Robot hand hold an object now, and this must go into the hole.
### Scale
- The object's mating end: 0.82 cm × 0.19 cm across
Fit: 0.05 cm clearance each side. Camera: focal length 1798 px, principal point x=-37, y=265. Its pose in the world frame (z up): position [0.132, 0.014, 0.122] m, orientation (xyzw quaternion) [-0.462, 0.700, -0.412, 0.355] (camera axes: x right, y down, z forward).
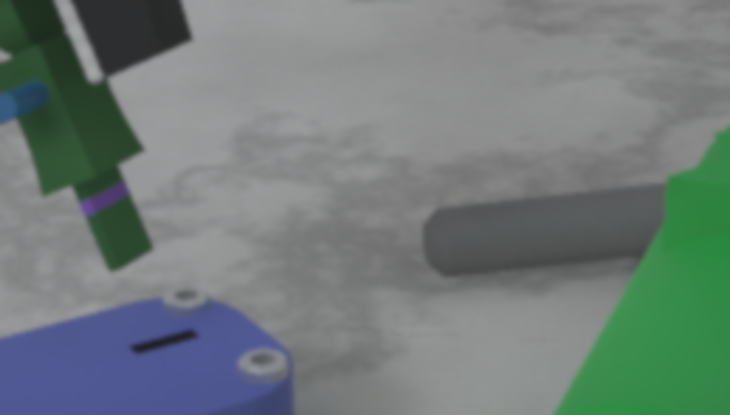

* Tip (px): x=132, y=261
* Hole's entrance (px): x=164, y=341
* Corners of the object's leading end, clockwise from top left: x=110, y=272, x=143, y=253, x=153, y=249, x=121, y=269
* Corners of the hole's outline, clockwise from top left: x=128, y=346, x=191, y=328, x=201, y=337, x=137, y=354
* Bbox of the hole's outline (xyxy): [128, 328, 201, 354]
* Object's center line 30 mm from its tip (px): x=38, y=44
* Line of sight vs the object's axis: 84°
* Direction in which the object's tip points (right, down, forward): [0.40, 0.91, 0.07]
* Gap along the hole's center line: 12 mm
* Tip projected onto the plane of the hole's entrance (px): x=139, y=342
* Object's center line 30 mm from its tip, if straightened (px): x=112, y=36

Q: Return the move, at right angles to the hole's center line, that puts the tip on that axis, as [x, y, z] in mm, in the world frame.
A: [-1.5, -2.9, 0.0]

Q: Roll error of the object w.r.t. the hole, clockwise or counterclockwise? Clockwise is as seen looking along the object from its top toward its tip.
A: Counterclockwise

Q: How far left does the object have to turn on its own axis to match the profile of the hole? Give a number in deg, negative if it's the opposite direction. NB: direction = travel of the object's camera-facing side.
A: 35

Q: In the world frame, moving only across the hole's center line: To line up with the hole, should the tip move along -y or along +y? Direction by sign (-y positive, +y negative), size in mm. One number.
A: 3

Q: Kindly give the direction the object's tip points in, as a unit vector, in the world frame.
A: [-0.39, -0.18, -0.90]

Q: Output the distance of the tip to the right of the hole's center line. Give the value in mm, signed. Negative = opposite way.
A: -3

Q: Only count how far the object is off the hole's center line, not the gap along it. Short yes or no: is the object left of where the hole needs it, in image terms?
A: Yes

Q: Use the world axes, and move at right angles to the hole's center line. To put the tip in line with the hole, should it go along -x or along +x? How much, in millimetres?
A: -x, 1 mm

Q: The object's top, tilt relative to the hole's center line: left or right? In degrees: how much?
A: Left, 18°

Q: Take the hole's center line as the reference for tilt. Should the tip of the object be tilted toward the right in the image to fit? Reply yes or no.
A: no

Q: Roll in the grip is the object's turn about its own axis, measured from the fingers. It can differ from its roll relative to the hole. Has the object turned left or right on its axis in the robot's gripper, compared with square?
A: Left

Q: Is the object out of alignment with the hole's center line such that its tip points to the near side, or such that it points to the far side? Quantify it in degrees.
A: Near side, 18°
